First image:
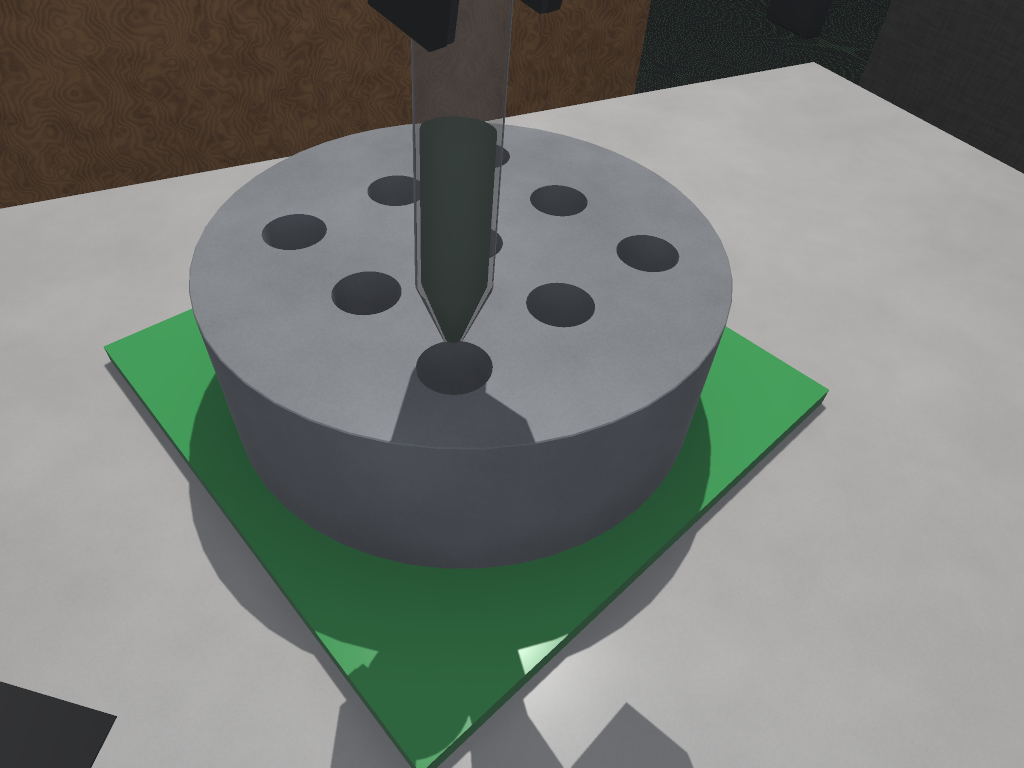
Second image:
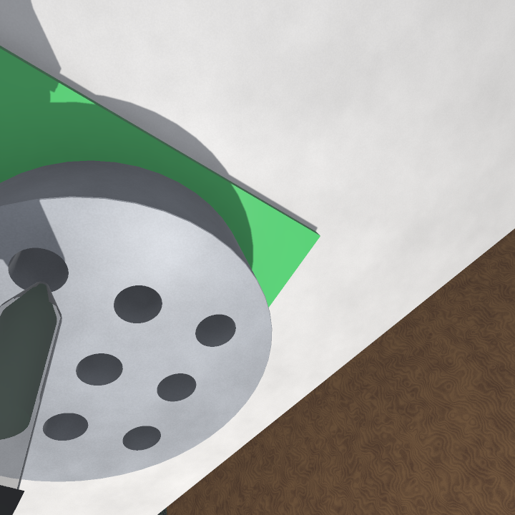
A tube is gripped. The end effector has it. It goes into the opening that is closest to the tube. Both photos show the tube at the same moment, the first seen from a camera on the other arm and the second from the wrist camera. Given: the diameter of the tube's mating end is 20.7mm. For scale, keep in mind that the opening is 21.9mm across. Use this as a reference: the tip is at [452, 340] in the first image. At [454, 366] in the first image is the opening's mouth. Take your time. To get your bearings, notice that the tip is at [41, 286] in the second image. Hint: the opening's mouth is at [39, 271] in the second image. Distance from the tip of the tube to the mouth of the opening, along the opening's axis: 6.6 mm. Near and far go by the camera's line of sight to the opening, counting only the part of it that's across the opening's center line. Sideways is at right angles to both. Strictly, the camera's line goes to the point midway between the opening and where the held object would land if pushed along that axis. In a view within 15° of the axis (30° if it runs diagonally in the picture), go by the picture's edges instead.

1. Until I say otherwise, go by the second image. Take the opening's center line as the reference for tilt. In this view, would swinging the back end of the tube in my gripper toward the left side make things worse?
No
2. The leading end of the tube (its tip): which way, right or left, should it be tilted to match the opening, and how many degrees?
Right, 3°
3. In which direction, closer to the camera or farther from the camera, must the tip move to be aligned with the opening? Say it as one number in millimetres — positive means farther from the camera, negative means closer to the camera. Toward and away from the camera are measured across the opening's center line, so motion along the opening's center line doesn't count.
-2
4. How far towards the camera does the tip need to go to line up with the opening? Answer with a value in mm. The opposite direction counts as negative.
2
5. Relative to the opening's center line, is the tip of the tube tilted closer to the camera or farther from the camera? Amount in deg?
5° closer
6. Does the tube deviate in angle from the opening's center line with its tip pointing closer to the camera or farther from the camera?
Closer
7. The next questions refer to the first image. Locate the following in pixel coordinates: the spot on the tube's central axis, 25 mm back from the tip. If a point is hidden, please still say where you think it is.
[454, 263]
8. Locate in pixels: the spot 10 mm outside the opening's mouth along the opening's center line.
[453, 340]
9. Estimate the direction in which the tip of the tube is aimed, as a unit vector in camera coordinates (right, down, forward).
[-0.08, 0.76, 0.64]
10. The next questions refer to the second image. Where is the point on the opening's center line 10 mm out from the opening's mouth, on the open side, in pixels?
[32, 284]
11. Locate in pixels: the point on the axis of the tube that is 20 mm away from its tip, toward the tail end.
[29, 320]
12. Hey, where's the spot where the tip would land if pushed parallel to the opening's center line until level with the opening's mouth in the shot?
[45, 278]
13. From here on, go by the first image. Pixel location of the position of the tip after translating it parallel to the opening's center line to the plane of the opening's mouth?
[453, 357]
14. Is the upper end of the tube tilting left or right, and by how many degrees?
Right, 2 degrees
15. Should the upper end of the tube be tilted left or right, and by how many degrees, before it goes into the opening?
Left, 2 degrees
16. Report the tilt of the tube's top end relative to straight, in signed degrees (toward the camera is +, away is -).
-6°
